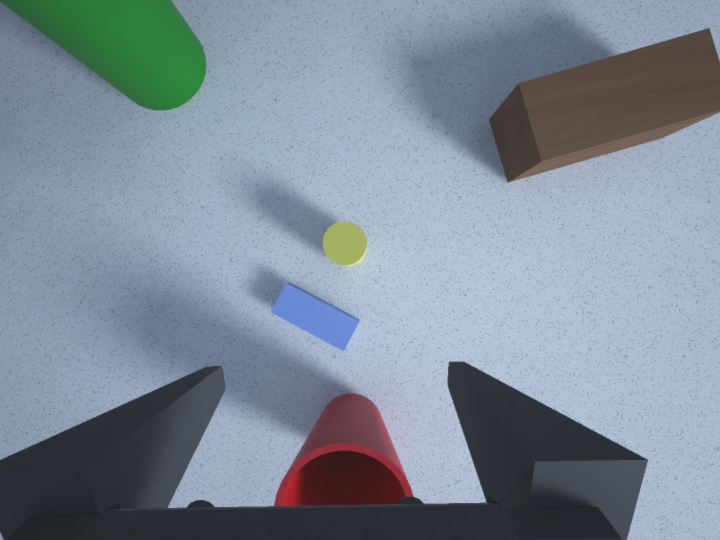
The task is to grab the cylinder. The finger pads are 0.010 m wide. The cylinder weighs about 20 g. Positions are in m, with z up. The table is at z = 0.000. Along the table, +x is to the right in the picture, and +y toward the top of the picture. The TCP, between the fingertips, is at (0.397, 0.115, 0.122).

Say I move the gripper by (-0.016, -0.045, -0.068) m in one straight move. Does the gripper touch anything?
Yes

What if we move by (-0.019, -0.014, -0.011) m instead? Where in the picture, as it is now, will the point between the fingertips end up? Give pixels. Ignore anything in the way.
(288, 401)

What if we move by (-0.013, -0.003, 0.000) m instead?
(297, 384)
